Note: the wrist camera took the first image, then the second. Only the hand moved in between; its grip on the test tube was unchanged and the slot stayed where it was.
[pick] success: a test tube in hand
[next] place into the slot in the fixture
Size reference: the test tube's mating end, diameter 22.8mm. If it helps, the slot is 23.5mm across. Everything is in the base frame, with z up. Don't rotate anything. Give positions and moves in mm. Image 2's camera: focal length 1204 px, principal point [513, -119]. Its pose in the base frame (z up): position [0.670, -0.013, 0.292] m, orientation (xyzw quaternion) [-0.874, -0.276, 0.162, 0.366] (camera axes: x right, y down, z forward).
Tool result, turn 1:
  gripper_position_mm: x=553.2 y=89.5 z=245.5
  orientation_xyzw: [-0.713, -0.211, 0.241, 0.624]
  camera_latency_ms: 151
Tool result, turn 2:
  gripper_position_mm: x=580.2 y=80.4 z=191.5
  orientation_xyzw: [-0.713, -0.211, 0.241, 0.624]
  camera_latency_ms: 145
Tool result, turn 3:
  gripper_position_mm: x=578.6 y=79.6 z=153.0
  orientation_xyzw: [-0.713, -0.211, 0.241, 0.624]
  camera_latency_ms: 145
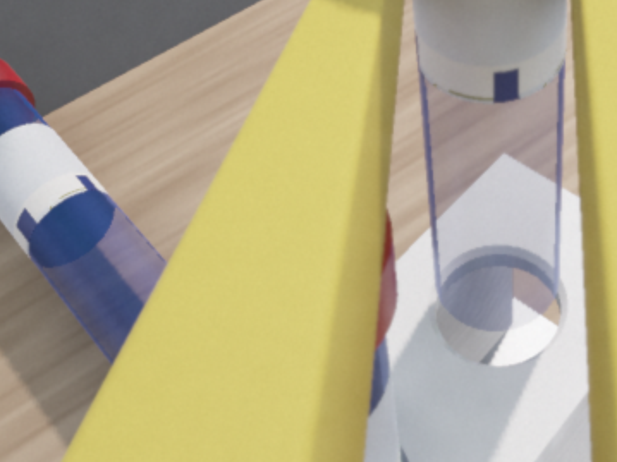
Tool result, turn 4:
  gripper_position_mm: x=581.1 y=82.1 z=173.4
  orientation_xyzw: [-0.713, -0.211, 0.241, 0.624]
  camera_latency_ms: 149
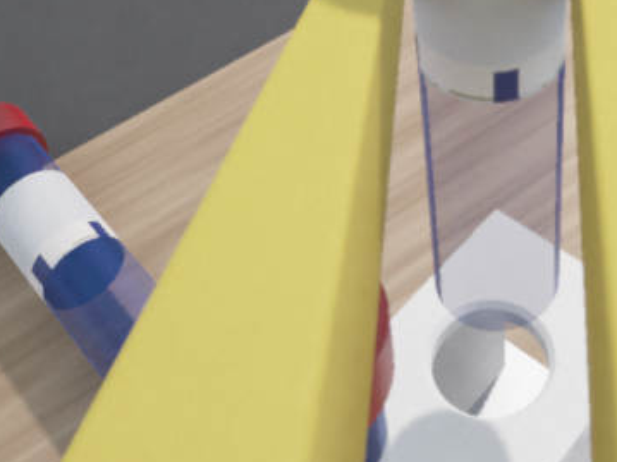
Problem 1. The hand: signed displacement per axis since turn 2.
x=0.9 y=1.7 z=-18.1
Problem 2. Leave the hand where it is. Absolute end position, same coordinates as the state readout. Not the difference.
x=581.1 y=82.1 z=173.4
